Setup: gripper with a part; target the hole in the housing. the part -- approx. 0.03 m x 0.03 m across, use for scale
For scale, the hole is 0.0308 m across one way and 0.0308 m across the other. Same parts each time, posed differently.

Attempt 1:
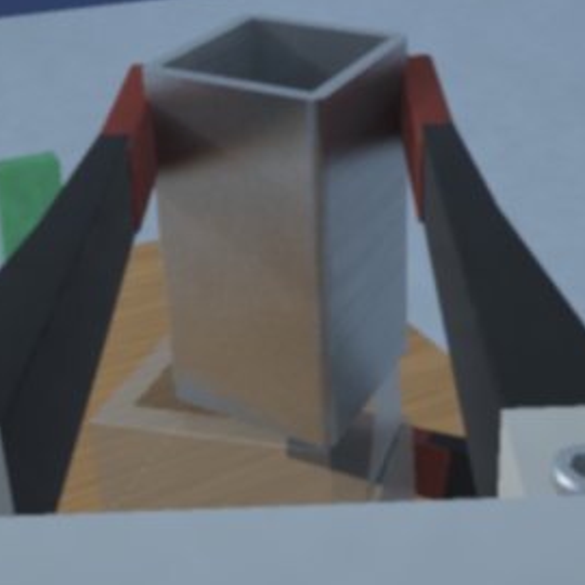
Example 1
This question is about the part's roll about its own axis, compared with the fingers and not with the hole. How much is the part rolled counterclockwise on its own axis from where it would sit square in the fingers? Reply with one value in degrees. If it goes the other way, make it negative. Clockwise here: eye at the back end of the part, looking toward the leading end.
-29
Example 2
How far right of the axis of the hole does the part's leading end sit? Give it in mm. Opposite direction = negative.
7.1

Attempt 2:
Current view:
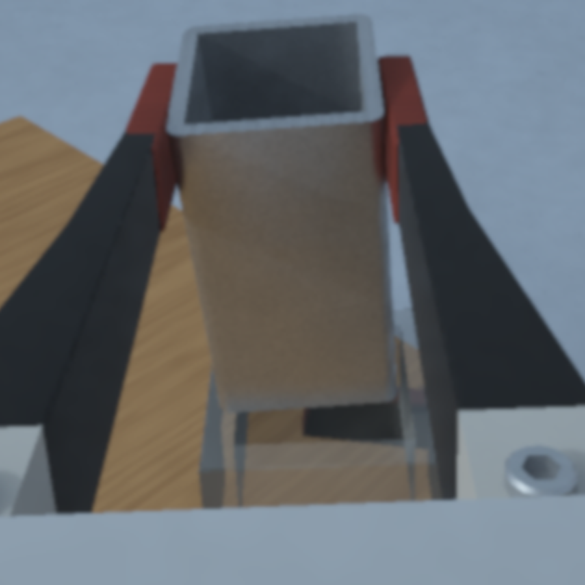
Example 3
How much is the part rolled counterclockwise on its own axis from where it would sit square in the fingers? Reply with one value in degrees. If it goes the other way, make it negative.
0
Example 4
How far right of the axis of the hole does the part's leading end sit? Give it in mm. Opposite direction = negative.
-2.5

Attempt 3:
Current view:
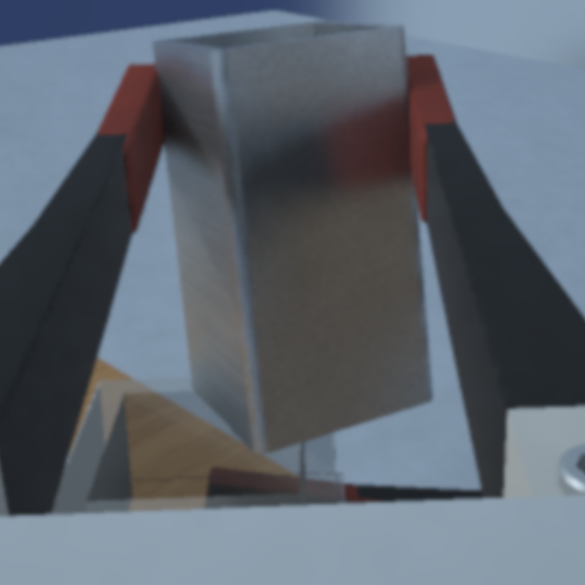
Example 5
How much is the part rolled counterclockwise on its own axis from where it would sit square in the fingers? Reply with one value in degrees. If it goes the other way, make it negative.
26
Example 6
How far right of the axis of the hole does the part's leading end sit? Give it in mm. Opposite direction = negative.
16.9

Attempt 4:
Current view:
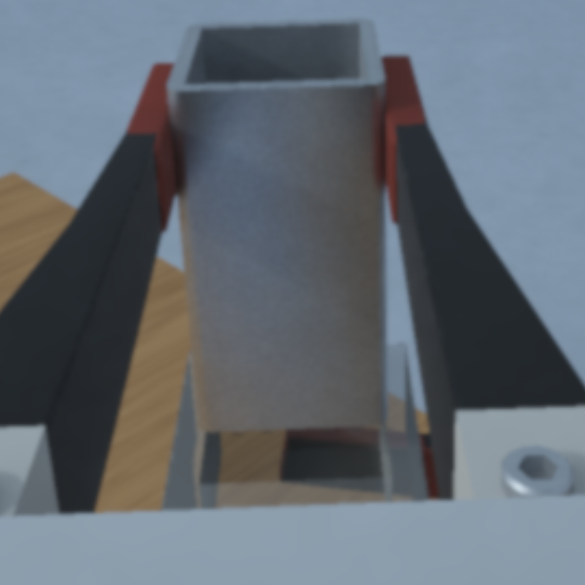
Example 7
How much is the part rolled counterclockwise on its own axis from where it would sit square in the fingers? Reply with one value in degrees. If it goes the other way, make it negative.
0
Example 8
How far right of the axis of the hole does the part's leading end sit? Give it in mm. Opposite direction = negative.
0.0

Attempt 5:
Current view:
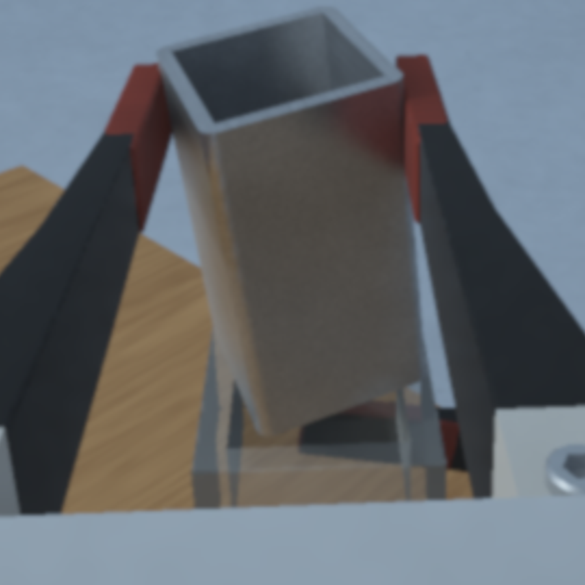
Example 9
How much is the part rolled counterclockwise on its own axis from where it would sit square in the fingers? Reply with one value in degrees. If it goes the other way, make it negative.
20

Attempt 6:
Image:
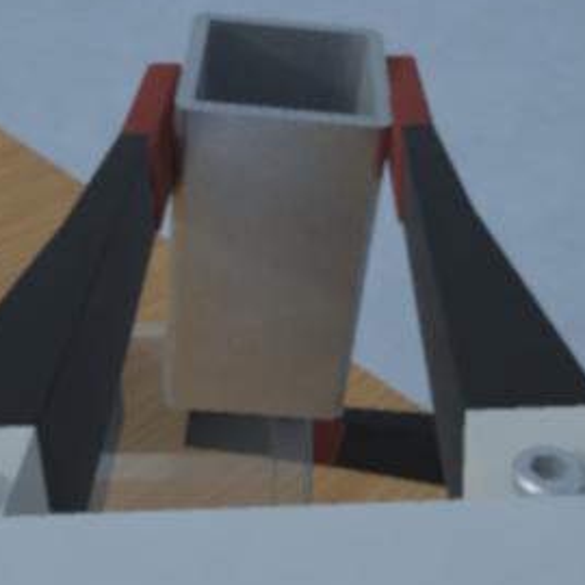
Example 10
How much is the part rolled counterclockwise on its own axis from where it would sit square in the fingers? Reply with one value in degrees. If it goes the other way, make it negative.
-1
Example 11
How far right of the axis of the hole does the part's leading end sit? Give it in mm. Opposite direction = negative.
11.9

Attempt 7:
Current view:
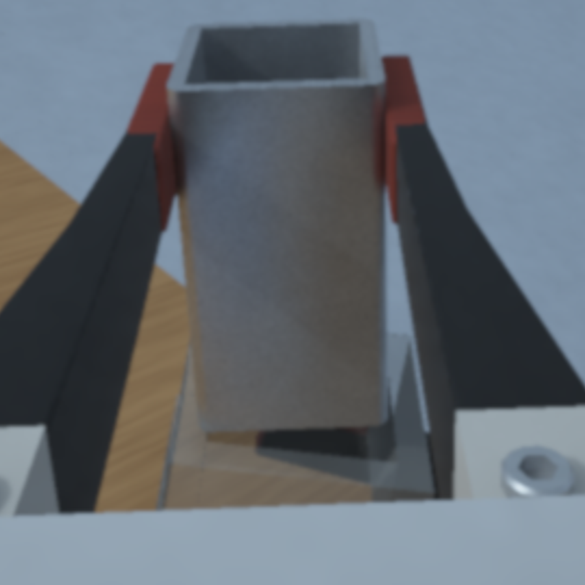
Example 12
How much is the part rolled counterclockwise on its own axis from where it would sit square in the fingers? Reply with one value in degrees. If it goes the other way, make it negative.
0
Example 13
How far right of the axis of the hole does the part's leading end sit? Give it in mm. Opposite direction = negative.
-2.2

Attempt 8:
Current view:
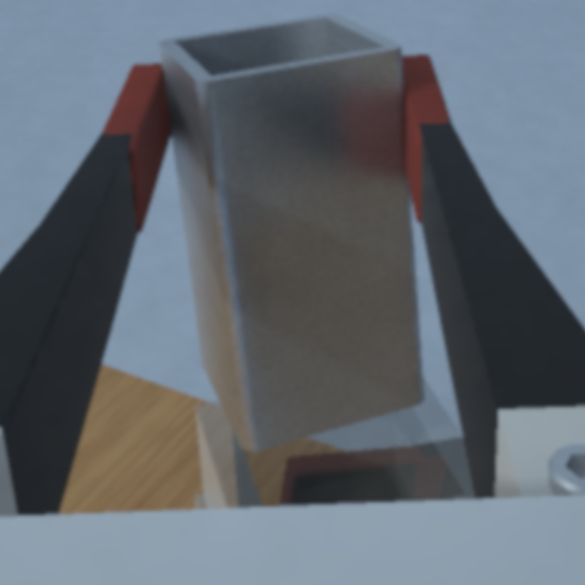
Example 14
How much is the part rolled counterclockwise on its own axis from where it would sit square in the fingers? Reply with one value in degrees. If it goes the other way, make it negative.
19
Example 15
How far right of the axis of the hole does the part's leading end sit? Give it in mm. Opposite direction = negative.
-5.1
